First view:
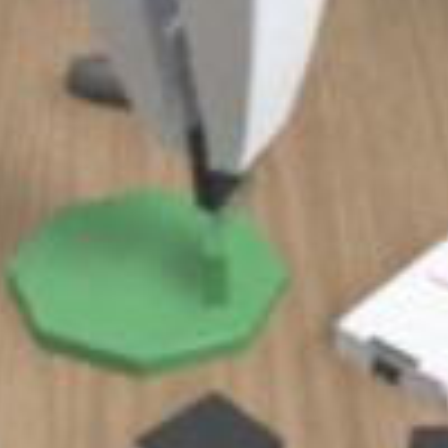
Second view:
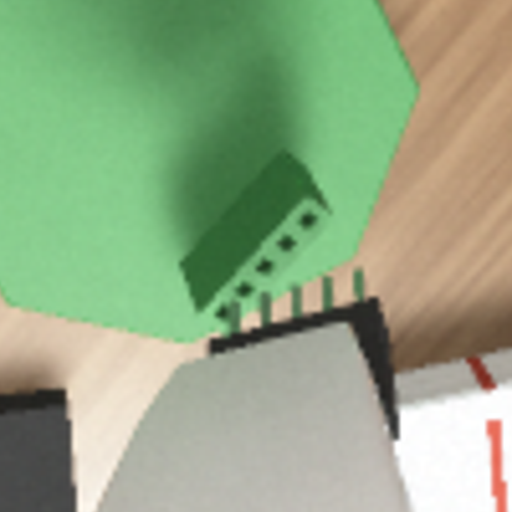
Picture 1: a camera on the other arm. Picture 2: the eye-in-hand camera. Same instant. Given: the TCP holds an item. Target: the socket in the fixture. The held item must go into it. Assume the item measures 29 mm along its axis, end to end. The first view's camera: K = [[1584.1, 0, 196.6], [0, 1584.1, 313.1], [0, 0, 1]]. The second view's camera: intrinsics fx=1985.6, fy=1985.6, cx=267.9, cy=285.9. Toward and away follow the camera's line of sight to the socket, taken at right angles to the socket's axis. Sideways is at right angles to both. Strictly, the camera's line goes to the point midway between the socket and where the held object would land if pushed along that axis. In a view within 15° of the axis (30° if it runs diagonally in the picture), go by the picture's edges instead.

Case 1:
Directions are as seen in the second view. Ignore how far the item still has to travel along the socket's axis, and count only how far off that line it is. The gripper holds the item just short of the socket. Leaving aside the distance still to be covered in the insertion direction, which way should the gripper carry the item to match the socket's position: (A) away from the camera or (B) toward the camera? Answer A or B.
B

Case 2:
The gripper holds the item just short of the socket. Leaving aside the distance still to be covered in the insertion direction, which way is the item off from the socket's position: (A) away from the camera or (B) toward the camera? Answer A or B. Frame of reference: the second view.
A

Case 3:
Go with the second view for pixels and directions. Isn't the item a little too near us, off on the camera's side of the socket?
No

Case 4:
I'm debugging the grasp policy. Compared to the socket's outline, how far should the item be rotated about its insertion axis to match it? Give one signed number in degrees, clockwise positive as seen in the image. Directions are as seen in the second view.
-31°

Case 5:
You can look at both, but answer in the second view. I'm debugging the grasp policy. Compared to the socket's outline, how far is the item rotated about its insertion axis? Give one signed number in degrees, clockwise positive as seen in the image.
31°

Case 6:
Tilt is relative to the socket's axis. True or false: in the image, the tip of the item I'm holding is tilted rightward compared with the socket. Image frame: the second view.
True

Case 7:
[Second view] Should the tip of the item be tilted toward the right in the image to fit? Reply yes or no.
no

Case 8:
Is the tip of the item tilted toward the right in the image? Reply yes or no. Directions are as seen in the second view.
yes

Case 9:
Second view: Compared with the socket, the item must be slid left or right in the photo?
Left
